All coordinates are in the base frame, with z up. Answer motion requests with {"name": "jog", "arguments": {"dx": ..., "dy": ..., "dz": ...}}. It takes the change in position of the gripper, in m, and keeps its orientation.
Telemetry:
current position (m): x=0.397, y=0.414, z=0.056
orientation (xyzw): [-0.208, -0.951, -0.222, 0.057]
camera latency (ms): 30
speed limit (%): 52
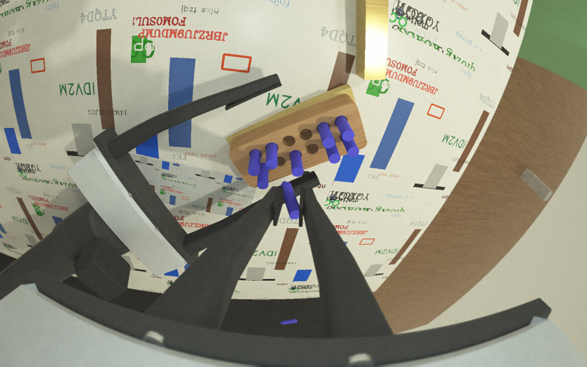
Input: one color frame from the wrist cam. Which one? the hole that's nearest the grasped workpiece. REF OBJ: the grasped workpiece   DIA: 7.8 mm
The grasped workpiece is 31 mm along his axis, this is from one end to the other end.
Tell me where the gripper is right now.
x=0.397, y=0.414, z=0.056
